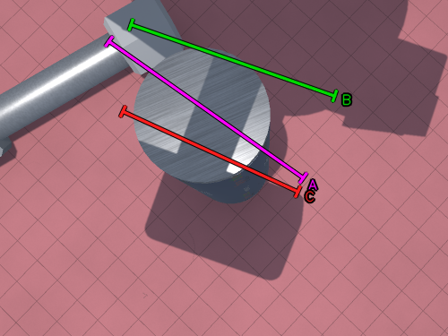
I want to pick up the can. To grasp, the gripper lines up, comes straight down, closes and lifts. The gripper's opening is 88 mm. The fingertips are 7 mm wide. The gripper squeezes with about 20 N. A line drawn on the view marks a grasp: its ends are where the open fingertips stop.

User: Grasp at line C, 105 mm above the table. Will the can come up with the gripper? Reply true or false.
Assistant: true
